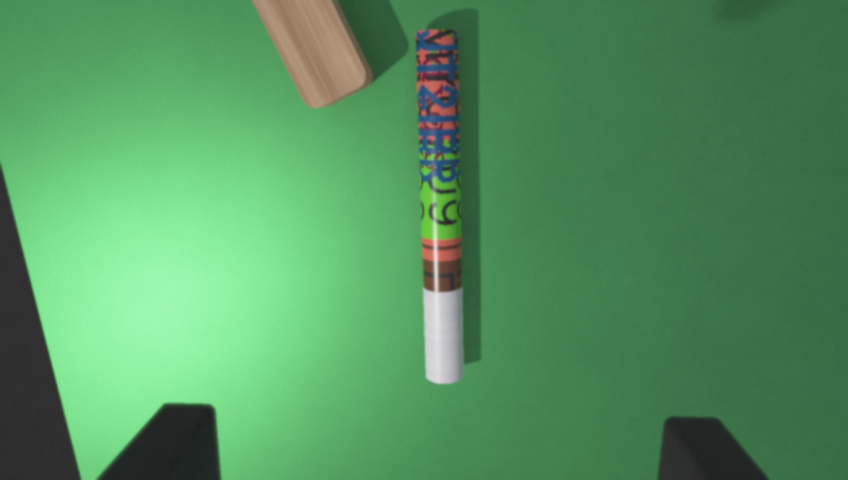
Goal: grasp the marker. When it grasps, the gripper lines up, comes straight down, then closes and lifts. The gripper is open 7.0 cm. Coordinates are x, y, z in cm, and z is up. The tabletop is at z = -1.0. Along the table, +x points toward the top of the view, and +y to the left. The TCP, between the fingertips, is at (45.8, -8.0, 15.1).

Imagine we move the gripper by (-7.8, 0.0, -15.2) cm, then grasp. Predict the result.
The fingers miss it, and close on air.

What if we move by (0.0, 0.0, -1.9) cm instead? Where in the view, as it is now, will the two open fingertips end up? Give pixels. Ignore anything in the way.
(256, 395) and (622, 404)

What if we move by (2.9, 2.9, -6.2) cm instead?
(187, 204) and (465, 209)

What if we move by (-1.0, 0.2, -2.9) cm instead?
(263, 416) and (596, 426)
